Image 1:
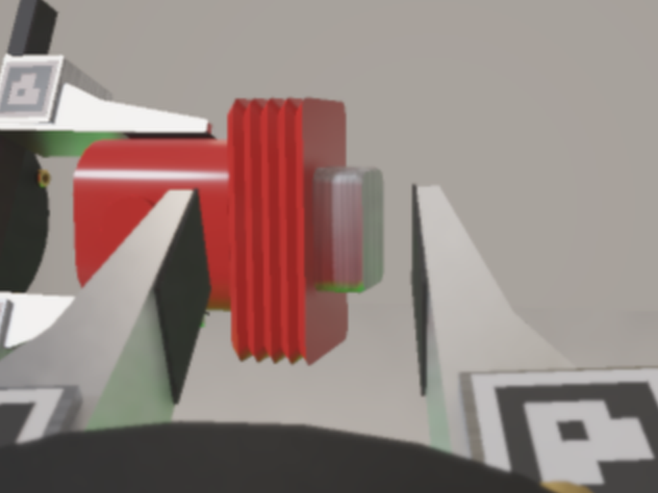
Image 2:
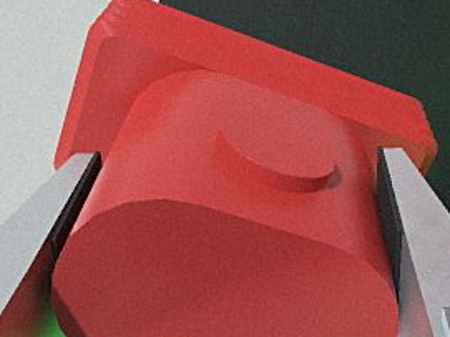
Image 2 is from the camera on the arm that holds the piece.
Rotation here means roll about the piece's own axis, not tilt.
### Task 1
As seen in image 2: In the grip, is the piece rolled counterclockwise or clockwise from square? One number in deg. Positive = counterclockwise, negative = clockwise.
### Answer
-22

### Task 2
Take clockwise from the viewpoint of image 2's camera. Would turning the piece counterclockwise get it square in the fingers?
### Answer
Yes

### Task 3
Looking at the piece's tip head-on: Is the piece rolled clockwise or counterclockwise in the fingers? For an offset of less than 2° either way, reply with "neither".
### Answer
Counterclockwise

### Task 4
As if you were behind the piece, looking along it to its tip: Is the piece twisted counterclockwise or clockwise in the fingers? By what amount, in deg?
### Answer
Clockwise, 22°
